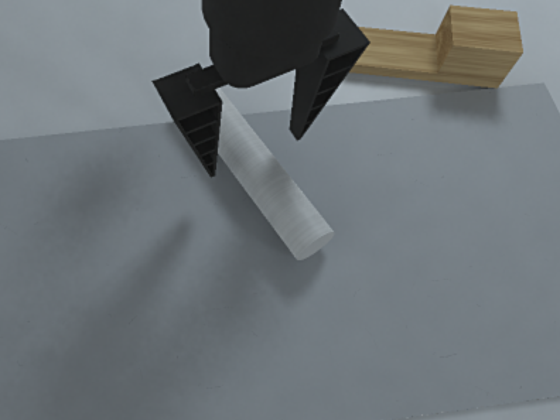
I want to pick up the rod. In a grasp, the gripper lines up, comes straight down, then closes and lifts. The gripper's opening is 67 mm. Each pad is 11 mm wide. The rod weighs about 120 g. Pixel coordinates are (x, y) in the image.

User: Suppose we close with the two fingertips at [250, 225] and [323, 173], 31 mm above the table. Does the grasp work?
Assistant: No
